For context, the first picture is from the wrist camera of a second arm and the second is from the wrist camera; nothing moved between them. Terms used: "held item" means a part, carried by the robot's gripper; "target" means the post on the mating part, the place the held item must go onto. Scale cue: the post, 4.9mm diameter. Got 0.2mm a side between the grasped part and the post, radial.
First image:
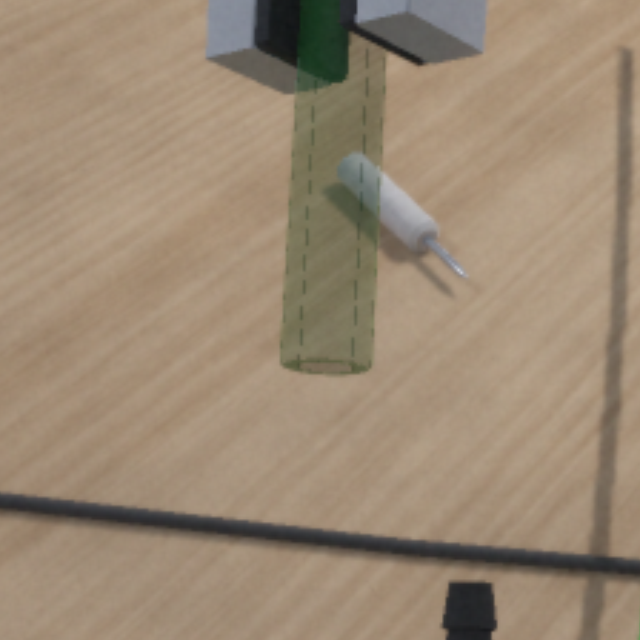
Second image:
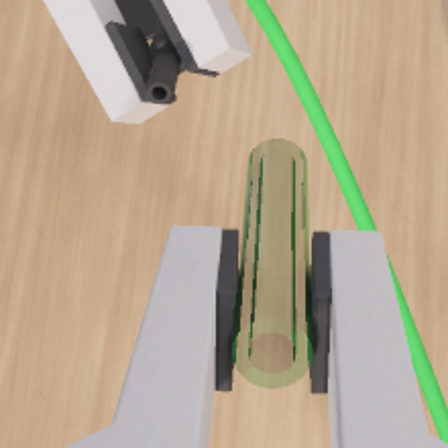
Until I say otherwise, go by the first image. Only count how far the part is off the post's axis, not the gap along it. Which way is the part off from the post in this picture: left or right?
left
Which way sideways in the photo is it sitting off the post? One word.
left
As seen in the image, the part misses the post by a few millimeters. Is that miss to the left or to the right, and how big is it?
To the left, 14.3 mm
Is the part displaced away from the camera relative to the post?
Yes
